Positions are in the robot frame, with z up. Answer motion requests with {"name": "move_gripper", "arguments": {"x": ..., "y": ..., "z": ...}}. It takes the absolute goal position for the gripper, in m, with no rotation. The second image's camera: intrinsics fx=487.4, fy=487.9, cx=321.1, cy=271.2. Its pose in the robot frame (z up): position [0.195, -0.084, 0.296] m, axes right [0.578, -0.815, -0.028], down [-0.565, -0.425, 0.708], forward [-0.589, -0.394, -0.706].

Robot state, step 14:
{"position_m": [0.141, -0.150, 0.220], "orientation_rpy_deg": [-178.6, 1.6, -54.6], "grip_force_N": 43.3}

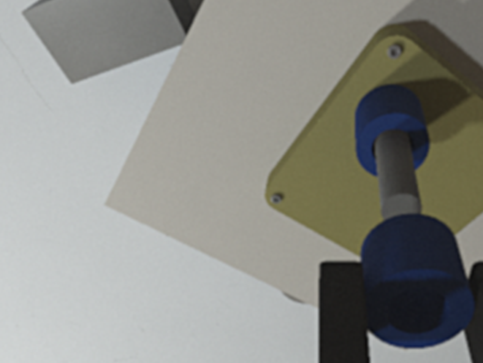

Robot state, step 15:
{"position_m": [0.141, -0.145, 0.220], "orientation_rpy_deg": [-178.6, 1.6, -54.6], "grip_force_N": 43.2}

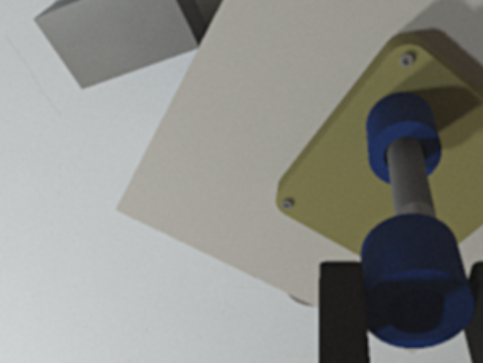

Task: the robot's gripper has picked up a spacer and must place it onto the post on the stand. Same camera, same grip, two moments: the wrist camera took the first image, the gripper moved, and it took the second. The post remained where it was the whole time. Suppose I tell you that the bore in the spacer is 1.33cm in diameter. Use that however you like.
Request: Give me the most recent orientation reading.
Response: [-178.6, 1.6, -54.6]

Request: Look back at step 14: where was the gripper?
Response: [0.141, -0.150, 0.220]

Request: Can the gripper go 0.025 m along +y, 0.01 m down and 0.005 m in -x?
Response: {"name": "move_gripper", "arguments": {"x": 0.136, "y": -0.120, "z": 0.210}}
